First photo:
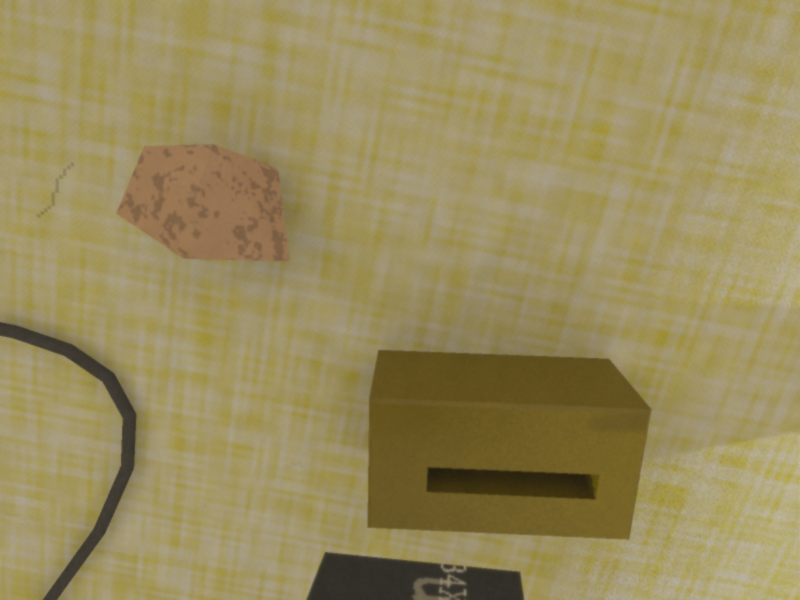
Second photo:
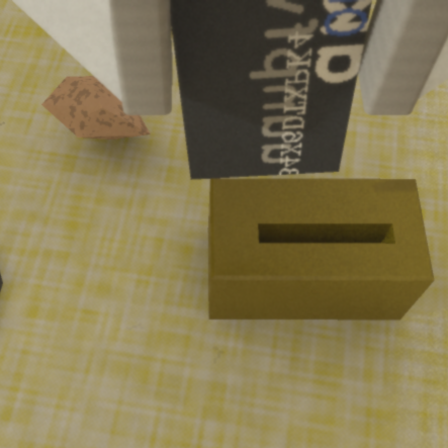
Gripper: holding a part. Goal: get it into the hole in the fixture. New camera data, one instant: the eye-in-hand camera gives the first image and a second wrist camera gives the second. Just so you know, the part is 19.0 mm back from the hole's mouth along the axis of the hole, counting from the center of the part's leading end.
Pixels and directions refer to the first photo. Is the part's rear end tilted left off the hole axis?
yes

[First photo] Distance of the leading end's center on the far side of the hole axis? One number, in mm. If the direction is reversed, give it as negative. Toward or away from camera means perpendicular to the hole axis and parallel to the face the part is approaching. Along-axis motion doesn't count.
-2.7

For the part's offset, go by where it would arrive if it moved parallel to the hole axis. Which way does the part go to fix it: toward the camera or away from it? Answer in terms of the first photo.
Away from the camera, 2.7 mm.

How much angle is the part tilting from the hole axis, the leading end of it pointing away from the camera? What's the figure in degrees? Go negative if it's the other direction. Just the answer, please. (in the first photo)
7

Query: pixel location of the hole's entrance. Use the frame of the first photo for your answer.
(512, 483)

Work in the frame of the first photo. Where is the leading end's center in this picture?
(420, 568)

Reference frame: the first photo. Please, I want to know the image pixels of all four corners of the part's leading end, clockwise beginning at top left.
(325, 550), (520, 570), (518, 586), (325, 566)

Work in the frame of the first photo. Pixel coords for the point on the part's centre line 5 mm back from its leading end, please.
(417, 596)

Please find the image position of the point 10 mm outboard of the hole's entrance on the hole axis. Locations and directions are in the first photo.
(523, 526)

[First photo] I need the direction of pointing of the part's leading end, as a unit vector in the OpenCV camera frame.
[0.11, -0.18, 0.98]

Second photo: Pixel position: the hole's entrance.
(326, 233)

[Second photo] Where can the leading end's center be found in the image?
(263, 171)

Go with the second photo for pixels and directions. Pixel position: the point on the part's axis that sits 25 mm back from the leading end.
(268, 34)

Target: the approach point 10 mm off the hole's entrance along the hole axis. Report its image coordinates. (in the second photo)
(337, 204)

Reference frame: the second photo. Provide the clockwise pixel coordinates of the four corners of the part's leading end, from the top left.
(190, 171), (337, 163), (338, 172), (190, 180)

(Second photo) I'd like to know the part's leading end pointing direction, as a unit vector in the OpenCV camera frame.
[0.08, 0.50, 0.86]

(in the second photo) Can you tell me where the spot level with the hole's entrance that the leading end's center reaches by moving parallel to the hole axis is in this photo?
(252, 232)

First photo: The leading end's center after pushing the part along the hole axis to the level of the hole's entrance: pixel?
(420, 478)

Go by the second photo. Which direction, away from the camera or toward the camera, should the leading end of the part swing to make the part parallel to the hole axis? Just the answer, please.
away
